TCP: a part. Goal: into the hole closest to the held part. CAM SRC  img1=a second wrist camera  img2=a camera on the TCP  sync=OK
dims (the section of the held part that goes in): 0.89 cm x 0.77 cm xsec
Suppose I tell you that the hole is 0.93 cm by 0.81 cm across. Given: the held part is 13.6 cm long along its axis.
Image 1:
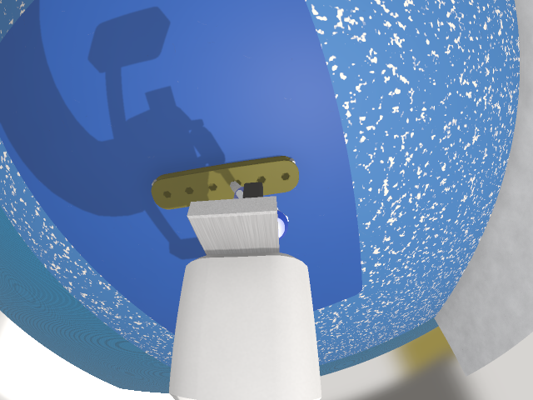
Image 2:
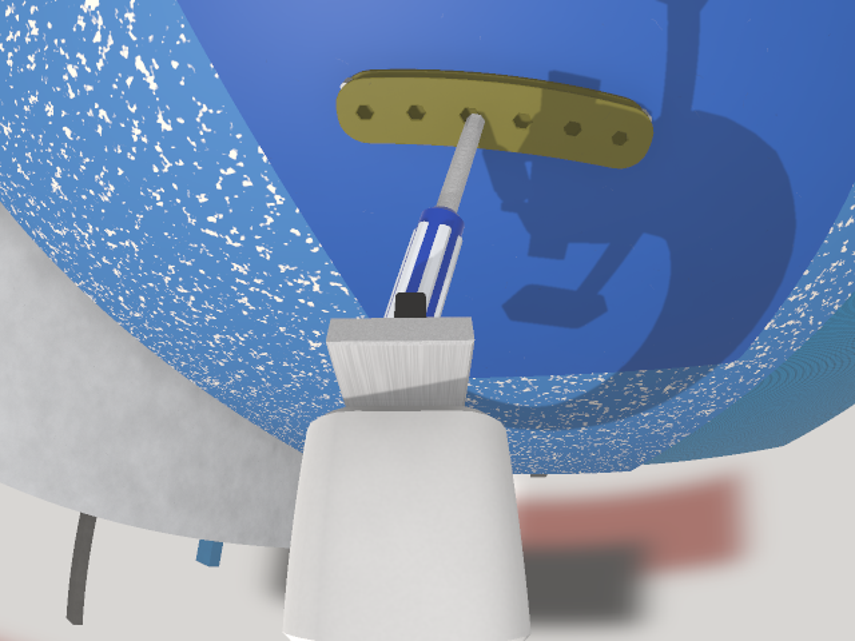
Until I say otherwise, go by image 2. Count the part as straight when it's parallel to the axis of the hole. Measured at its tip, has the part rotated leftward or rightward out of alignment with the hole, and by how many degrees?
Rightward, 11°
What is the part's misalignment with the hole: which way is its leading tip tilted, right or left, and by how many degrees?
Right, 11 degrees
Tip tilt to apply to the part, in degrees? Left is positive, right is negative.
+11°
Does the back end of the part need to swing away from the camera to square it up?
No
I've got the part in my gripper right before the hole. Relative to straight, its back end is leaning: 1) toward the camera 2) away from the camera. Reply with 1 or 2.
2
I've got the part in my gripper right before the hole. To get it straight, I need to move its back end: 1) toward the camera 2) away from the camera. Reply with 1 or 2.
1
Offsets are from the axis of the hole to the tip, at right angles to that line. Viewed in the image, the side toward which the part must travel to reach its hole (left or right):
Left
